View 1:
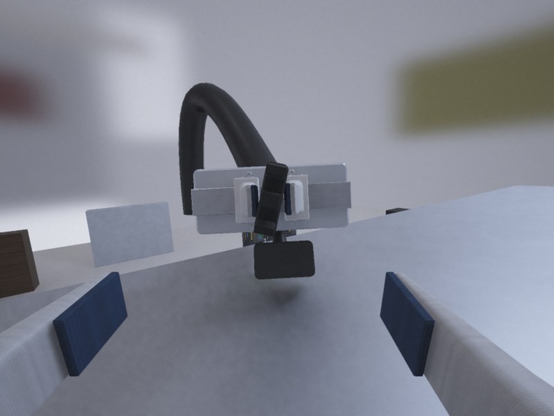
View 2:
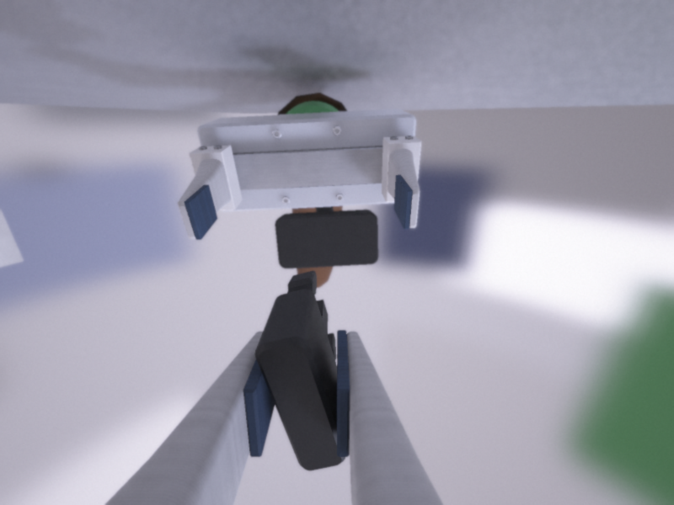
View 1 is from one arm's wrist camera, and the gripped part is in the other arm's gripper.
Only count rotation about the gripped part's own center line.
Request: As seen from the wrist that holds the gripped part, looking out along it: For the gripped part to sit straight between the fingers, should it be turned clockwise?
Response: Yes

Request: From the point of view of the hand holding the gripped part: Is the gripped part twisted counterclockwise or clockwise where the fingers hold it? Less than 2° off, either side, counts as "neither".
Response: Counterclockwise
